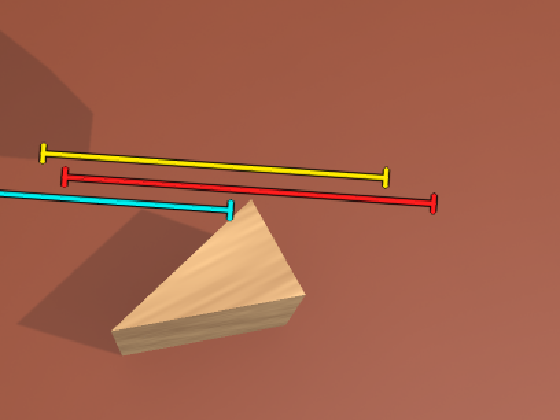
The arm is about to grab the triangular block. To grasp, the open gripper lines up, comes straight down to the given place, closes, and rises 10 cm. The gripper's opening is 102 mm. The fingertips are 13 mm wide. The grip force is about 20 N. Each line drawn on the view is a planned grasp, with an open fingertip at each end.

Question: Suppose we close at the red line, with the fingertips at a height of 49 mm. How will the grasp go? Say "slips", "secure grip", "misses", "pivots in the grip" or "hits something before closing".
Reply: misses
